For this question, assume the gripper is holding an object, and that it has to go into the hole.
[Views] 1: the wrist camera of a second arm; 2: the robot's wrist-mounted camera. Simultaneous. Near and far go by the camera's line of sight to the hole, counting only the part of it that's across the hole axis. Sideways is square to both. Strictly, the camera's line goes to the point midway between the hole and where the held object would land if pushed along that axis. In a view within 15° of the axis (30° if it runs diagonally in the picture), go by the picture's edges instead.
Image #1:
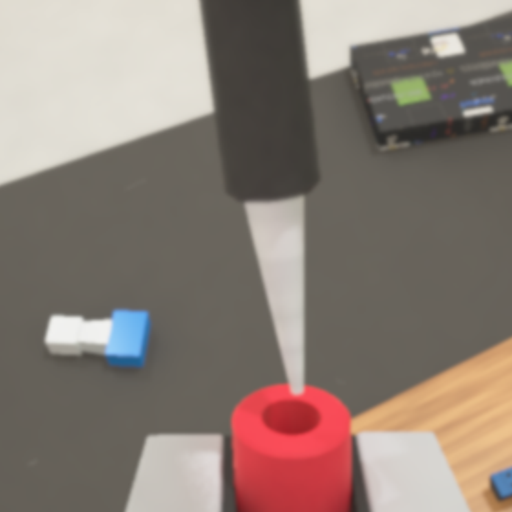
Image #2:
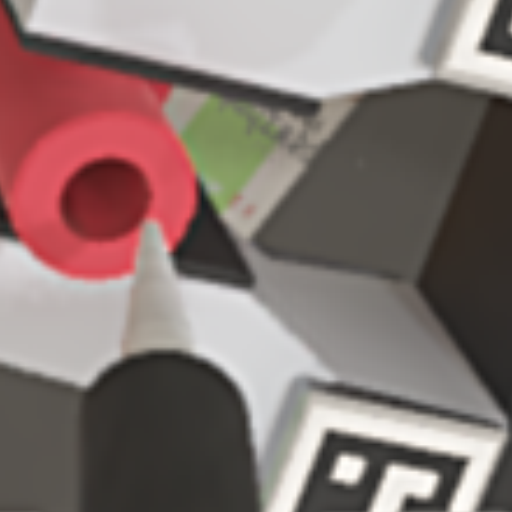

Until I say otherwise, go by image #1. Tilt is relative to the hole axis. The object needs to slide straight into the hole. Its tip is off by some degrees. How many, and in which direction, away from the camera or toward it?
11 degrees, toward the camera.

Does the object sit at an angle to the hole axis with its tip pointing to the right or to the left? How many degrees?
right, 6 deg

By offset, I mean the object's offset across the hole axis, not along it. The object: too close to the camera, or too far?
Too close
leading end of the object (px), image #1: (297, 391)
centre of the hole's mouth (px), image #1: (291, 416)
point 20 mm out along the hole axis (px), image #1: (287, 250)
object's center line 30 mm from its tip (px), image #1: (262, 109)
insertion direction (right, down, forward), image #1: [0.06, 0.94, 0.34]
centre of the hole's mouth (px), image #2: (105, 200)
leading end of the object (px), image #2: (150, 228)
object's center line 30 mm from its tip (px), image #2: (169, 504)
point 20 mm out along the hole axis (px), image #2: (179, 352)
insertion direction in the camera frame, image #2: [-0.14, -0.32, 0.94]
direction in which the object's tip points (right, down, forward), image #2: [0.07, -0.35, 0.93]
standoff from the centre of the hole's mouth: 5 mm
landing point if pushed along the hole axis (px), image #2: (134, 197)
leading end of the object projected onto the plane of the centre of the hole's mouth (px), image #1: (298, 427)
